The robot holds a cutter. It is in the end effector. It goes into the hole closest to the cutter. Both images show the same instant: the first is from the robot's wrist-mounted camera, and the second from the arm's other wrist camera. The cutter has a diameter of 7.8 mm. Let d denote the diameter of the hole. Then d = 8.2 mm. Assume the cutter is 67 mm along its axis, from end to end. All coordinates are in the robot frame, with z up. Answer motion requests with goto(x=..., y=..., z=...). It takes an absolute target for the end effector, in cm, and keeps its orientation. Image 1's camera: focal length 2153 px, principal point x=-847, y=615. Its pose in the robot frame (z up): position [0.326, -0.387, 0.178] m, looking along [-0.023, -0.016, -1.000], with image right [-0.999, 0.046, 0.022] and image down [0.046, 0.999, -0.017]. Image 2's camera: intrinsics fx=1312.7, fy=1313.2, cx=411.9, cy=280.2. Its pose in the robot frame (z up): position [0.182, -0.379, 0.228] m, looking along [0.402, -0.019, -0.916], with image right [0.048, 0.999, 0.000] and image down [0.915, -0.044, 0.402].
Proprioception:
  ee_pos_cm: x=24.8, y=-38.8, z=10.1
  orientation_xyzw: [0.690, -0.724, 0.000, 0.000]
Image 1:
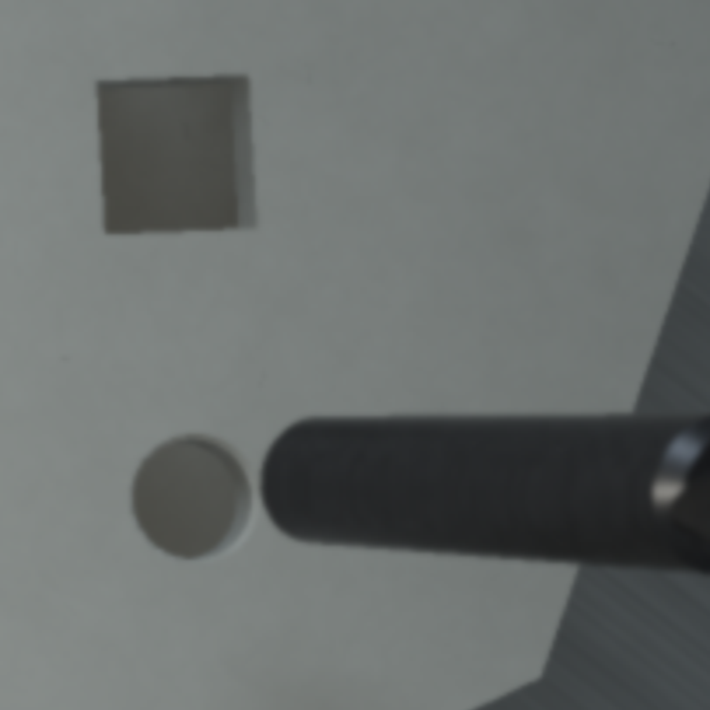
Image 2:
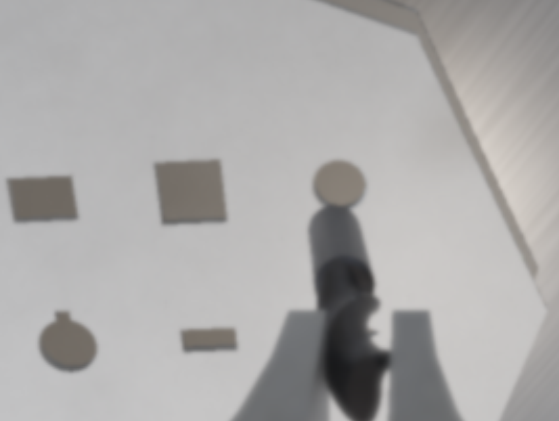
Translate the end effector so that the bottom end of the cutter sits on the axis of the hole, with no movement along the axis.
goto(x=24.7, y=-38.8, z=10.1)
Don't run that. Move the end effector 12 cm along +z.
goto(x=24.8, y=-38.8, z=22.1)
